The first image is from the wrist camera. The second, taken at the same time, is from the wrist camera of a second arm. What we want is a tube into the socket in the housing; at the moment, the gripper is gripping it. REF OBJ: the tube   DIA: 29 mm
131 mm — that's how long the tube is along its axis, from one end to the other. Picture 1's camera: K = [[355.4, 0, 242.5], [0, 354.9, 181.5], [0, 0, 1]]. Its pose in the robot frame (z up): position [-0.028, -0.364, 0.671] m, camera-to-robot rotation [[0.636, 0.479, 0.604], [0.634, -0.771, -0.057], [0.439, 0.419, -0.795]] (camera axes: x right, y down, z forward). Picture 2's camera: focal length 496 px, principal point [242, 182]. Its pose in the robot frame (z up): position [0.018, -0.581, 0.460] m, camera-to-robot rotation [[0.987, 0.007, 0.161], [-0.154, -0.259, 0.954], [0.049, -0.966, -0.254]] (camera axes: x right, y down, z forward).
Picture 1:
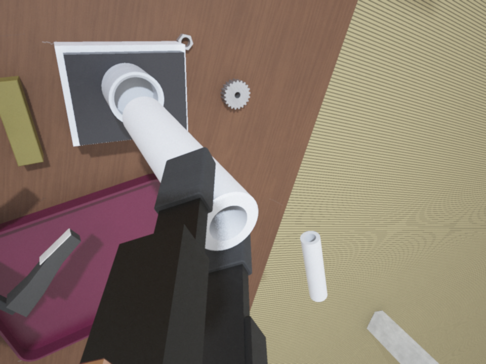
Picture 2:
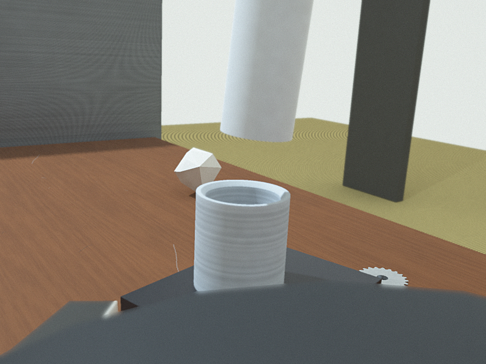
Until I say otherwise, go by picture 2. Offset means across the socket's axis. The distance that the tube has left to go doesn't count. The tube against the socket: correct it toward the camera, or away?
away
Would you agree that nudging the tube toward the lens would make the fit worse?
Yes
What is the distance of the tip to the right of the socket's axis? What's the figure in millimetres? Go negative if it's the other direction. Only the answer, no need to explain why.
+4
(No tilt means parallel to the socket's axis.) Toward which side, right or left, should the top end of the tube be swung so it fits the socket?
left
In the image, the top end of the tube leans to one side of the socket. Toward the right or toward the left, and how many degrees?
Toward the right, 4.5°
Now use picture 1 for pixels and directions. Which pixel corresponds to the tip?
[144, 117]
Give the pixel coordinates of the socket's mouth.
[137, 99]
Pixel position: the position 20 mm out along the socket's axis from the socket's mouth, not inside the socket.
[143, 106]
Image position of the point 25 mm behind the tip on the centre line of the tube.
[154, 130]
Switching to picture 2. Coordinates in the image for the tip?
[256, 134]
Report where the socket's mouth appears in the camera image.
[243, 191]
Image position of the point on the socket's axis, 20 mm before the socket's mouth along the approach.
[245, 145]
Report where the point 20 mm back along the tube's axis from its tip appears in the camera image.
[263, 83]
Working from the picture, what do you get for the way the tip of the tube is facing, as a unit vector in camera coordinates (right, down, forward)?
[-0.13, 0.96, 0.26]
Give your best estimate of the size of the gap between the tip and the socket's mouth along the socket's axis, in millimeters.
26 mm
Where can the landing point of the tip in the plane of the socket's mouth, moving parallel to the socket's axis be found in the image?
[252, 195]
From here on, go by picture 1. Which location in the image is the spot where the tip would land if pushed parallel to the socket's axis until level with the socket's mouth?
[136, 107]
